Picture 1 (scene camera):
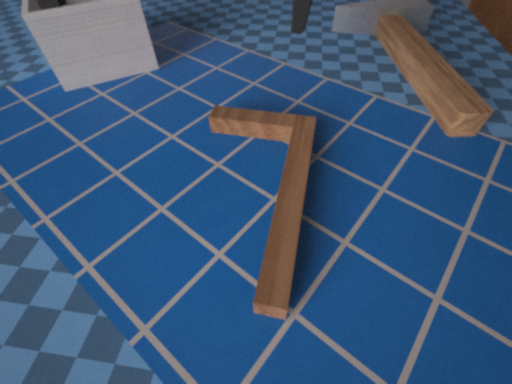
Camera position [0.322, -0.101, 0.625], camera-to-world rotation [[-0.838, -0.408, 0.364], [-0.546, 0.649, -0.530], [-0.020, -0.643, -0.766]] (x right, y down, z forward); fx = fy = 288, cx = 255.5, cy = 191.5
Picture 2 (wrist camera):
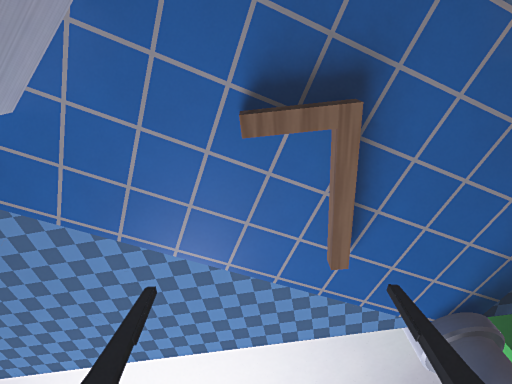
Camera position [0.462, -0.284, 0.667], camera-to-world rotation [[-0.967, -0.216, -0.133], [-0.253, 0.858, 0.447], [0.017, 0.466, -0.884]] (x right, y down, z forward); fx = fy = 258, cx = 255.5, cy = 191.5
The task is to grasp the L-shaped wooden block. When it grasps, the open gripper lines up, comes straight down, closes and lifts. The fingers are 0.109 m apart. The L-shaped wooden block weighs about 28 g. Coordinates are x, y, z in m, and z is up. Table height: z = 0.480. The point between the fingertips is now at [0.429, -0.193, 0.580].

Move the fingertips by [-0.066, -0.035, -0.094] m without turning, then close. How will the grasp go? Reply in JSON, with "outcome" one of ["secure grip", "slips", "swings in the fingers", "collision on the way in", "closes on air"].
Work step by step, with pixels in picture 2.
Open fingertips: [288, 173] and [429, 173]
Their height above the table: 0.007 m
Way in: clear.
The fingers overlap it by 0.008 m from their tips.
Width at the pads: 0.015 m
Once gripped, the pads press on it about 5° from head-on.
Weight: about 28 g
Center of mass: [326, 174], 0.013 m horizontally from the middle of where it's gripped
The pads can hold that.
Answer: {"outcome": "secure grip"}

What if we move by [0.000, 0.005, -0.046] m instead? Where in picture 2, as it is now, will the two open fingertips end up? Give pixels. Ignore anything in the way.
[179, 236] and [350, 235]

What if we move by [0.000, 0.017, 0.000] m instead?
[153, 313] and [370, 310]
